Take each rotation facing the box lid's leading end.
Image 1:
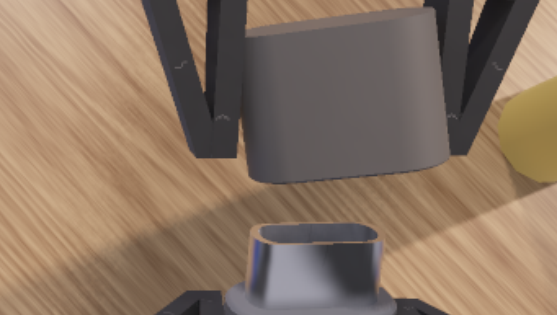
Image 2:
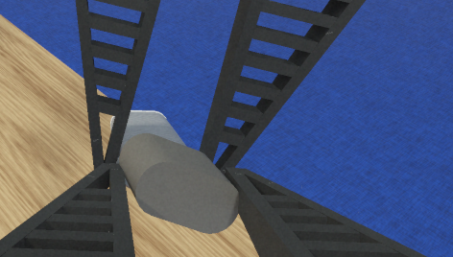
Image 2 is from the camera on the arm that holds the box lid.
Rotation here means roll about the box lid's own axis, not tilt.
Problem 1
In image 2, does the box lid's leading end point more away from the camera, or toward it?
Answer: Away
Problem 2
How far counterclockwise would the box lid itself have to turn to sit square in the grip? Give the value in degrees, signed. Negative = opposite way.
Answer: -22
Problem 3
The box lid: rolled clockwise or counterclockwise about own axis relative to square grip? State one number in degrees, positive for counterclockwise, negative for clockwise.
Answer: 22
